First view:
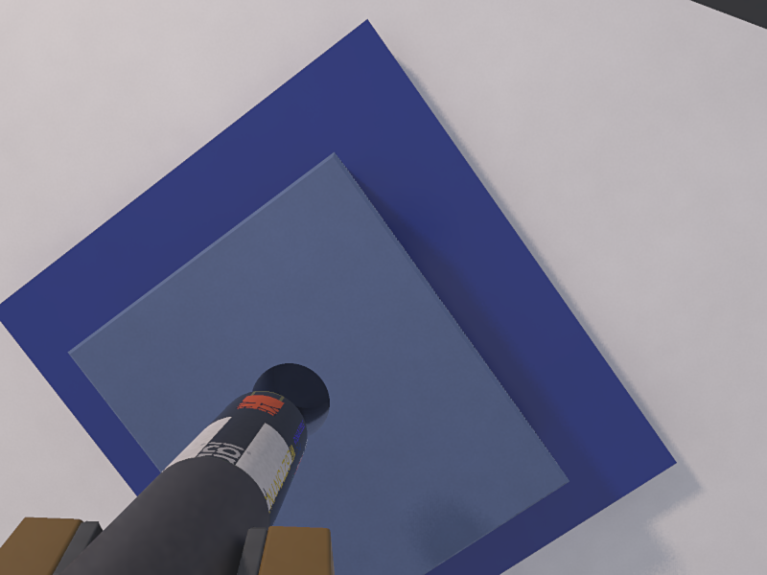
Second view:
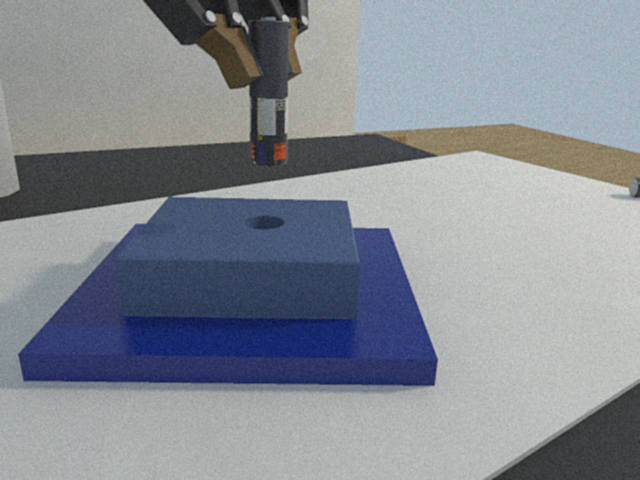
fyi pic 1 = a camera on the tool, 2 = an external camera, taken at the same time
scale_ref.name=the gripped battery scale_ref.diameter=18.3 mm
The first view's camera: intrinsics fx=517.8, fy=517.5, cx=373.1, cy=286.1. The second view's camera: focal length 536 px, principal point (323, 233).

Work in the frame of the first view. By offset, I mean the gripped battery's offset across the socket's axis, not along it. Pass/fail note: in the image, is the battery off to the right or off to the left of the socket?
Off to the right
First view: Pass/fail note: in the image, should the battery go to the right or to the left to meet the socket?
To the left
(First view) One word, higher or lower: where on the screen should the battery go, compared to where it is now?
lower
